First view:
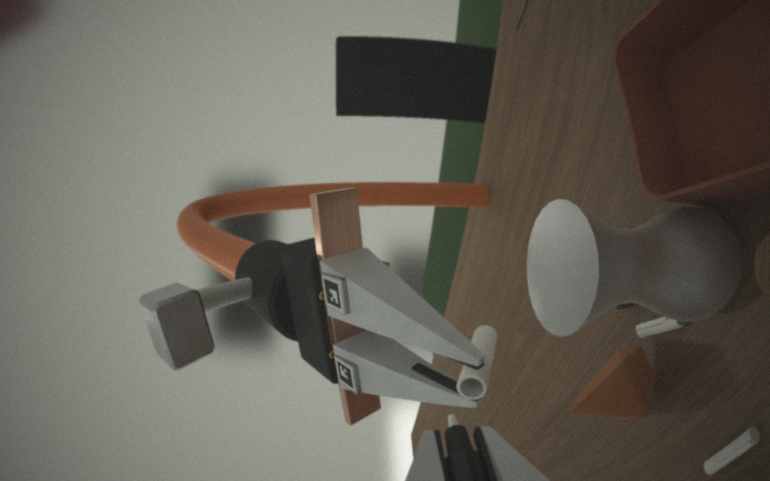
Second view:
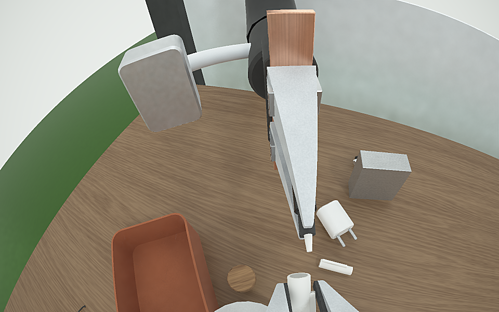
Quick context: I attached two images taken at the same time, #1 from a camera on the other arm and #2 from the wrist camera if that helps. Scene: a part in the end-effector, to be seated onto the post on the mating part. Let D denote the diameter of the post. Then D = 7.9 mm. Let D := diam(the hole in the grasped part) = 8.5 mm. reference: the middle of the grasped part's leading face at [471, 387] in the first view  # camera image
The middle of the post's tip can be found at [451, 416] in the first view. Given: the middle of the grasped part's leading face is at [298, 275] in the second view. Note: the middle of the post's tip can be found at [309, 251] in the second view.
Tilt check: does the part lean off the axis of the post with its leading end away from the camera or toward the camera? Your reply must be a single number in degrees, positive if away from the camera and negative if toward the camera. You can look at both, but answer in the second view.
-22
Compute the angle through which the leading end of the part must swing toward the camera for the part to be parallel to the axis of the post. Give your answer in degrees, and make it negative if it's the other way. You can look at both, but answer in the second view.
-22
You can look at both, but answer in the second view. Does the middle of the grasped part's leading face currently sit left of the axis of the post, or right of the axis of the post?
left
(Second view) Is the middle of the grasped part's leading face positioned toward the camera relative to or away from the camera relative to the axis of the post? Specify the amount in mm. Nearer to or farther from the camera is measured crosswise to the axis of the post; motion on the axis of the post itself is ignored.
away, 7.6 mm
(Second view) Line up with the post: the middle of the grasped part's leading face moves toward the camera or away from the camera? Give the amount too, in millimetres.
toward, 7.6 mm
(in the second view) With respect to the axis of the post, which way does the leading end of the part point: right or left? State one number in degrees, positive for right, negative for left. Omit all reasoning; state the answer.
1
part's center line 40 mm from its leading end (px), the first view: [484, 338]
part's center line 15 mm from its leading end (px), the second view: [299, 304]
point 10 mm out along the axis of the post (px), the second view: [311, 273]
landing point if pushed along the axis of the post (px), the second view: [297, 256]
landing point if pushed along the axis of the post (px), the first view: [477, 405]
